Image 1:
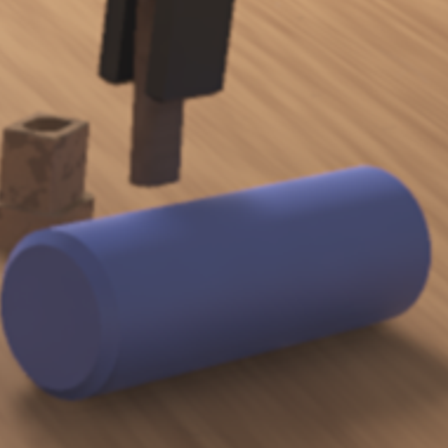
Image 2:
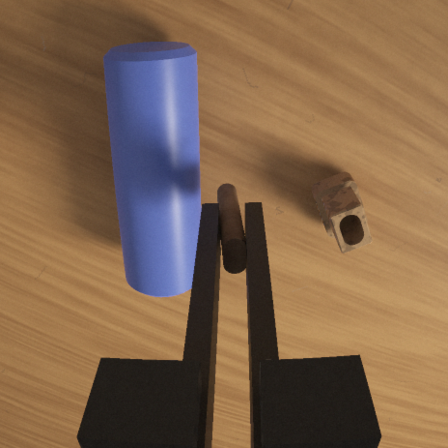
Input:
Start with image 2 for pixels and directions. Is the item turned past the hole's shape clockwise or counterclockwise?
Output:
clockwise

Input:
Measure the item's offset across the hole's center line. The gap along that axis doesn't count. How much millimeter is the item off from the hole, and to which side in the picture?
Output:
33 mm to the left

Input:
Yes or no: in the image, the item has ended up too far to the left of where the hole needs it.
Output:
Yes

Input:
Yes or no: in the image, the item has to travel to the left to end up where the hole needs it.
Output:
No

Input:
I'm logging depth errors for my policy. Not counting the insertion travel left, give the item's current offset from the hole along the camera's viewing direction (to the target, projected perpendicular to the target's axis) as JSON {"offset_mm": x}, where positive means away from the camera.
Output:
{"offset_mm": -24}

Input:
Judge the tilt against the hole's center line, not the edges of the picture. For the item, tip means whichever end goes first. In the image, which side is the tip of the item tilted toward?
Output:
Left

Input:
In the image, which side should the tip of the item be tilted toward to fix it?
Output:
Right

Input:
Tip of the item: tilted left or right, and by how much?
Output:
Left by 3°
